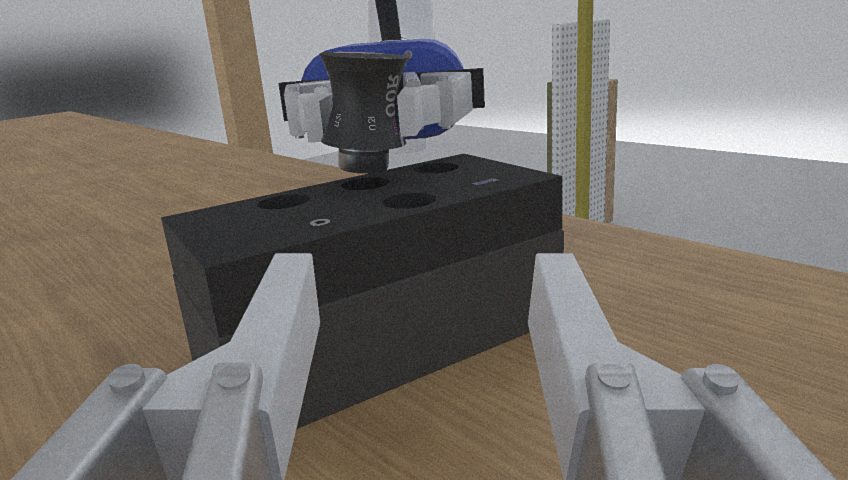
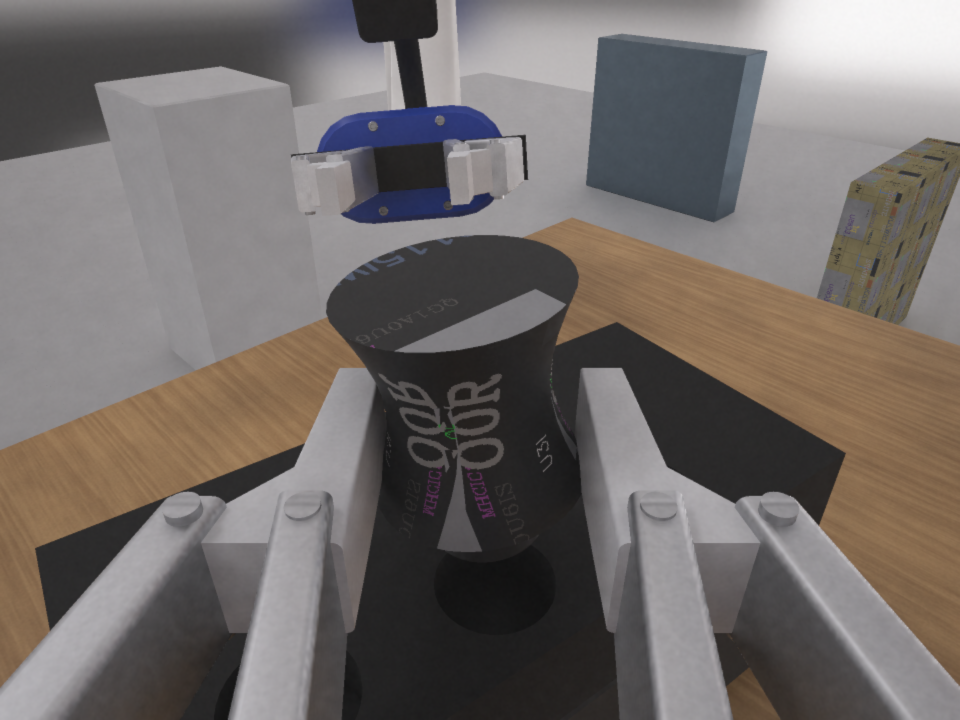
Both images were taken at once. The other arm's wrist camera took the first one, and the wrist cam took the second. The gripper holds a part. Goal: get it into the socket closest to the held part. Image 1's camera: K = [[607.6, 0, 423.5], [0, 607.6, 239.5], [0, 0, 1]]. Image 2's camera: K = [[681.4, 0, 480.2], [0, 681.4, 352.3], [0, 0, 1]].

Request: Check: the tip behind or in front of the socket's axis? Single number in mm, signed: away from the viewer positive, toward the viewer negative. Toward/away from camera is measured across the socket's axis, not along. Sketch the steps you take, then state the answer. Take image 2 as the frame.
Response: Image 2: tip at (487, 517), socket at (494, 581)
Image 1: tip at (363, 167), socket at (365, 183)
Let g be the gap along the axis, d the offset away from image 2's camera, and s the offset to the right in image 2
s ≈ -1.5 mm
In image 2 it looks 11.5 mm out along the axis: 0.63 g + 0.77 d + 0.01 s = 11.5
In image 1 it looks 7.3 mm out along the axis: 0.97 g - 0.24 d + 0.04 s = 7.3
Solving: g = 9.4 mm, d = 7.3 mm
So: 7.3
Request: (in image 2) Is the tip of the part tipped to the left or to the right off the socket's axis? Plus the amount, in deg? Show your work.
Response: Tip at (487, 517)
30 mm back along its center line: (467, 389)
If it were straight, that would be at (488, 388)
The difference has a component of 20.9 px to the left
At about 5.96 px/mm, that's 20.9 / 5.96 = 3.5 mm
Its tail end leans asin(3.5 / 30) = 7° that way, so its tip points to the right
So: right, 7°
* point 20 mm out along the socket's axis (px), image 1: (360, 141)
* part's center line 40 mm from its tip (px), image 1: (364, 78)
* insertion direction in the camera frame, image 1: [0.07, 0.94, 0.34]
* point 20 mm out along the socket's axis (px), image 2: (496, 504)
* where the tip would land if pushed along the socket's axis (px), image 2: (487, 551)
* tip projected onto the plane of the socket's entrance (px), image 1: (365, 187)
